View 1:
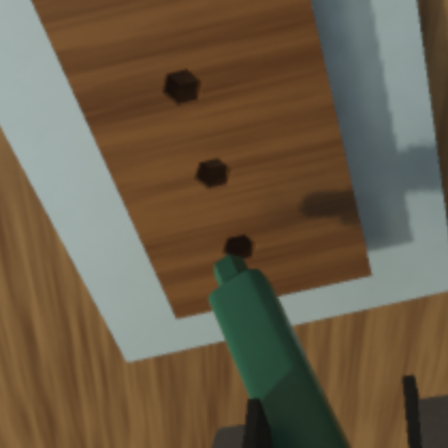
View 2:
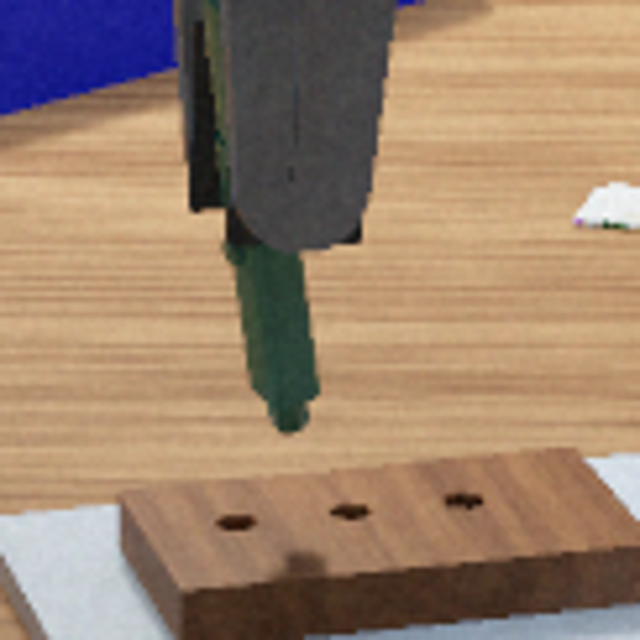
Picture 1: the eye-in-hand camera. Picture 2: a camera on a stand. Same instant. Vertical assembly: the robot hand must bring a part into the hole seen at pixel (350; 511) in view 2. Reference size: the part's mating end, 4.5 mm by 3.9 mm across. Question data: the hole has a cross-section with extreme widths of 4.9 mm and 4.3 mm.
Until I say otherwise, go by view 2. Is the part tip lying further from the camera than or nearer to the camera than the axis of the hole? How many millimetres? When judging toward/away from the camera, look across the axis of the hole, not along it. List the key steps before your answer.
View 2: tip at (289,423), hole at (350,511)
View 1: tip at (228,265), hole at (214,174)
Let g be the gap along the axis, d the offset away from view 2's camera, and s the offset to the right in view 2
s ≈ -6.8 mm
In view 2 it looks 10.1 mm out along the axis: 0.93 g + 0.37 d = 10.1
In view 1 it looks 1.6 mm across the axis (right is positive): -1.0 d - 0.01 s = 1.6
Solving: g = 11.5 mm, d = -1.5 mm
Final answer: Nearer, 1.5 mm

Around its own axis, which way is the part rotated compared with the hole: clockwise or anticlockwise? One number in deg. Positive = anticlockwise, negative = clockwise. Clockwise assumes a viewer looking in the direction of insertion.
+14

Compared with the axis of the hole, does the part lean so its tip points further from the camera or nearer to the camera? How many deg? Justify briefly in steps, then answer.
If it were straight, the part would be seen about 69° from end-on
It's seen about 53° from end-on
Its back end leans 69 - 53 = 16° nearer to the camera, so its tip points further from the camera
Final answer: Further, 16 degrees

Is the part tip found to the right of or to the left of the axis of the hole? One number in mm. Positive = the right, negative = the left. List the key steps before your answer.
Tip at (289,423), hole at (350,511)
Gap along the axis ≈ 11.5 mm
Pushed straight in, it lands at (290,516)
Its miss has a component of 60.0 px to the left
Scale that way ≈ 8.77 px/mm
Offset = 60.0 / 8.77 = 6.8 mm
Final answer: -6.8
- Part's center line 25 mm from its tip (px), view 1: (294,410)
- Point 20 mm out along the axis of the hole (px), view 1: (215,266)
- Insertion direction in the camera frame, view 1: [-0.12, -0.69, 0.72]
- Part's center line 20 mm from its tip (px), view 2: (270,282)
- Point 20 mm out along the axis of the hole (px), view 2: (350,348)
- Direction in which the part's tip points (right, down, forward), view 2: [0.15, 0.81, 0.56]
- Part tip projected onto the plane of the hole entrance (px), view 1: (226,214)

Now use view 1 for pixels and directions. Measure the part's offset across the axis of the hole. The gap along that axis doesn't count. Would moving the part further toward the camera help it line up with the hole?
Yes

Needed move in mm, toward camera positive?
6.8 mm
